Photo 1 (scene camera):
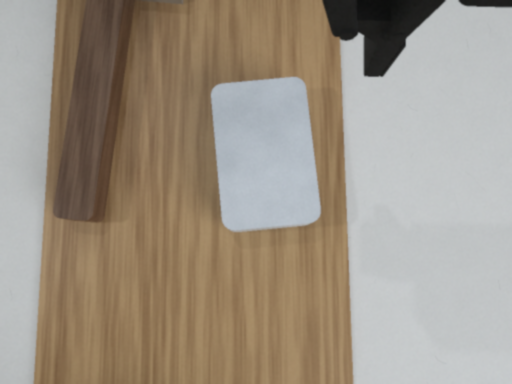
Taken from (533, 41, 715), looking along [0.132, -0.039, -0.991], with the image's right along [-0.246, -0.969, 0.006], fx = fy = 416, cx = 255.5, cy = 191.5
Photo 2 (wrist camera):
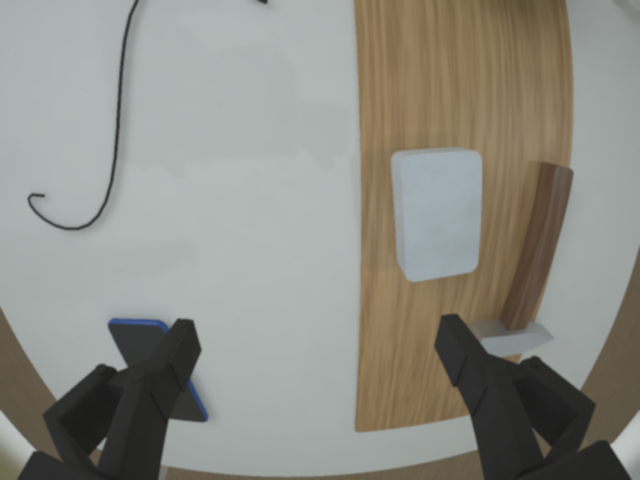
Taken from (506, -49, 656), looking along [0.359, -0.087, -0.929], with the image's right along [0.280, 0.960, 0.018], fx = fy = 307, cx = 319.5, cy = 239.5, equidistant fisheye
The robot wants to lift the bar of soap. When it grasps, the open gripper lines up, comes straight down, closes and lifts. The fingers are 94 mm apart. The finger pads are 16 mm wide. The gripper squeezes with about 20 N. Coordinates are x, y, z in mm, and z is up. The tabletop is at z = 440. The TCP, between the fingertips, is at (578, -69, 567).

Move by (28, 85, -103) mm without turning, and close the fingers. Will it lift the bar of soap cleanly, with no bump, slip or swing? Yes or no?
Yes

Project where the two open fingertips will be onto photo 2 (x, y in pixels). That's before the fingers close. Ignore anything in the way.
(377, 241) and (494, 239)

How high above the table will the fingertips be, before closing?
24 mm

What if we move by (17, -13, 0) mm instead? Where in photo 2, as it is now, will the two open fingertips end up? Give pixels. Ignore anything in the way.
(191, 368) and (410, 367)

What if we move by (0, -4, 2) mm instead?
(188, 339) and (429, 336)

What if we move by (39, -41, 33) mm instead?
(149, 456) and (366, 473)

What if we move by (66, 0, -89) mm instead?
(277, 327) and (404, 323)

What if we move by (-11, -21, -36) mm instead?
(176, 278) and (366, 277)

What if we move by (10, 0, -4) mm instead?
(211, 347) and (435, 342)

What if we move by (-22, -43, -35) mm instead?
(134, 271) and (316, 272)

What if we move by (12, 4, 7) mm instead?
(215, 367) and (451, 360)
